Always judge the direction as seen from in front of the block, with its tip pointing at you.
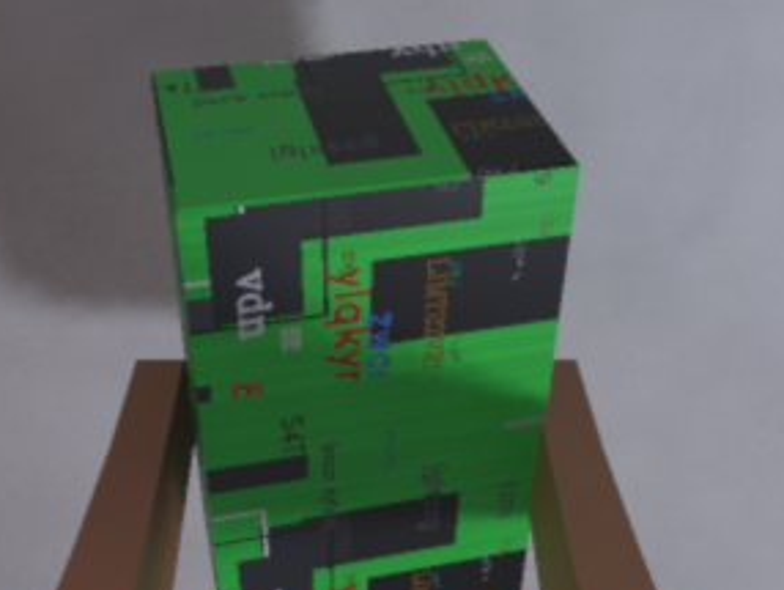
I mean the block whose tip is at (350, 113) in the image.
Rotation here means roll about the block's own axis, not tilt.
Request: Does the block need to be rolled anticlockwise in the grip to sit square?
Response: no
